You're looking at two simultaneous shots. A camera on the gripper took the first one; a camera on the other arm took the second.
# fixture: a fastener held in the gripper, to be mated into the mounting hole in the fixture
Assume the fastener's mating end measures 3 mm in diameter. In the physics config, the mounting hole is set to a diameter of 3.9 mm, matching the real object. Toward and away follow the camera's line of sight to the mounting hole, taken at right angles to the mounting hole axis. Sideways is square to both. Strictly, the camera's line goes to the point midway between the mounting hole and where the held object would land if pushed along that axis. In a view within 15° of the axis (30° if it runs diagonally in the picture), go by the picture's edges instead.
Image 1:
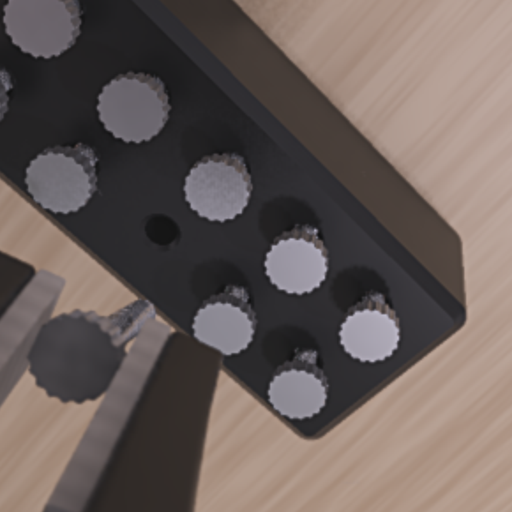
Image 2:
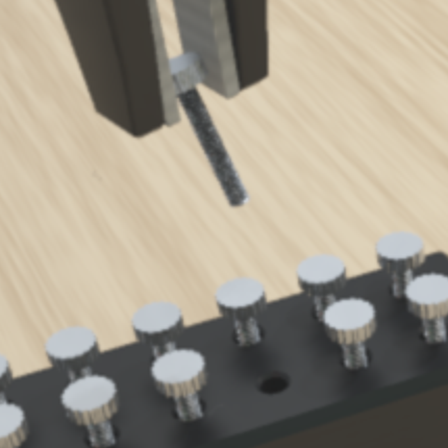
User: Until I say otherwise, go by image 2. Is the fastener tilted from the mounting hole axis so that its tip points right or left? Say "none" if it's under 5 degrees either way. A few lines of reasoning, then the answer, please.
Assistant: Tip at (240, 202)
10 mm back along its center line: (207, 135)
If it were straight, that would be at (227, 136)
The difference has a component of 18.9 px left
At about 7.84 px/mm, that's 18.9 / 7.84 = 2.4 mm
Its tail end leans asin(2.4 / 10) = 14° that way, so its tip points right
Answer: right

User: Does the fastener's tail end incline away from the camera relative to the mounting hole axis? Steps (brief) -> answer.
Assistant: If it were straight, the fastener would be seen about 58° from end-on
It's seen about 69° from end-on
Its tail end leans 69 - 58 = 11° away from the camera, so its tip points toward the camera
Answer: yes

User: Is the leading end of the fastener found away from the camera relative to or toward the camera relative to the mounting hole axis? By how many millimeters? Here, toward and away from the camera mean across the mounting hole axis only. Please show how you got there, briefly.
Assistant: Image 2: tip at (240, 202), mounting hole at (273, 382)
Image 1: tip at (141, 313), mounting hole at (159, 232)
Let g be the gap along the axis, d the offset away from image 2's camera, and s the offset to the right in image 2
s ≈ 0.3 mm
In image 2 it looks 24.3 mm out along the axis: 0.78 g + 0.63 d = 24.3
In image 1 it looks 7.7 mm out along the axis: 0.46 g - 0.81 d + 0.36 s = 7.7
Solving: g = 26.5 mm, d = 5.7 mm
Answer: away, 5.7 mm
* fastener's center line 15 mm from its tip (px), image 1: (93, 346)
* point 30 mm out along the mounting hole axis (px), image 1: (84, 354)
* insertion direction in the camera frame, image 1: [-0.01, -0.45, 0.89]
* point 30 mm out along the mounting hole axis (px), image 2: (238, 204)
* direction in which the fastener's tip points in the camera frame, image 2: [0.34, 0.77, 0.53]
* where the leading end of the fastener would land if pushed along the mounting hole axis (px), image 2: (270, 358)
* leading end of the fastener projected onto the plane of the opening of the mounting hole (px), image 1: (198, 212)

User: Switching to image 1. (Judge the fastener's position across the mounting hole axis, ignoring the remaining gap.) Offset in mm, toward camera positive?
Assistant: 5.0 mm
